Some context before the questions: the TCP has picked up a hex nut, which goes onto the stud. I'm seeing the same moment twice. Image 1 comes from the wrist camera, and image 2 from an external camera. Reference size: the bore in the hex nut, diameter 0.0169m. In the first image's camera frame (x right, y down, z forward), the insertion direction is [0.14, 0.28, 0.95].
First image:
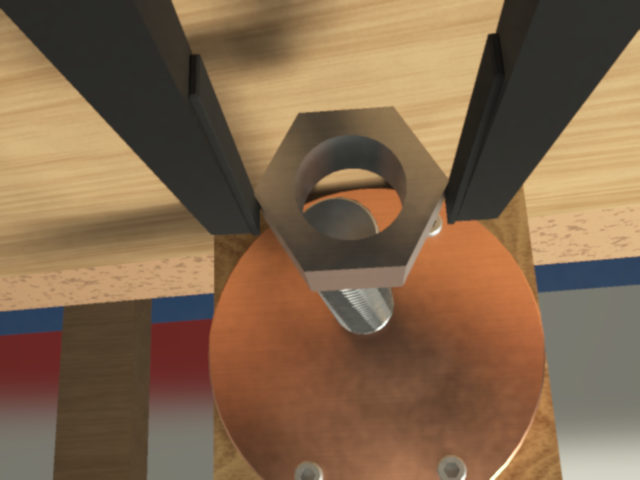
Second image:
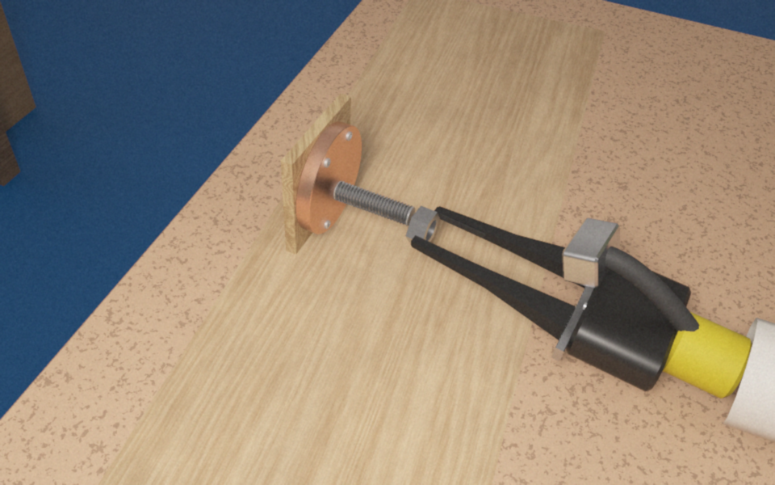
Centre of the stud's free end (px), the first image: [334, 237]
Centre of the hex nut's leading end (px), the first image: [352, 215]
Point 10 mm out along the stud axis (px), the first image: [327, 220]
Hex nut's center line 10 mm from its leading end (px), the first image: [350, 194]
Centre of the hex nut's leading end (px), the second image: [414, 223]
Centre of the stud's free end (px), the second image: [411, 216]
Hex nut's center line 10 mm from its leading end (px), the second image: [426, 228]
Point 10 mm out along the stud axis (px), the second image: [423, 220]
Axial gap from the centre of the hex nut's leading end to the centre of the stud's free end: 4.4 mm
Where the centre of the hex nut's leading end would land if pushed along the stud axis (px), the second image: [409, 221]
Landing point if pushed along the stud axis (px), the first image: [354, 223]
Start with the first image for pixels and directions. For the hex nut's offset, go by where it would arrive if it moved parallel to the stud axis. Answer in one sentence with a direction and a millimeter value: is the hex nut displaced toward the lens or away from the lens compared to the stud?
It is displaced 1.3 mm away from the lens.
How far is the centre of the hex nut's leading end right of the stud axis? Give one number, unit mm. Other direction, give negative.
4.1
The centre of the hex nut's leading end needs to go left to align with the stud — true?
Yes
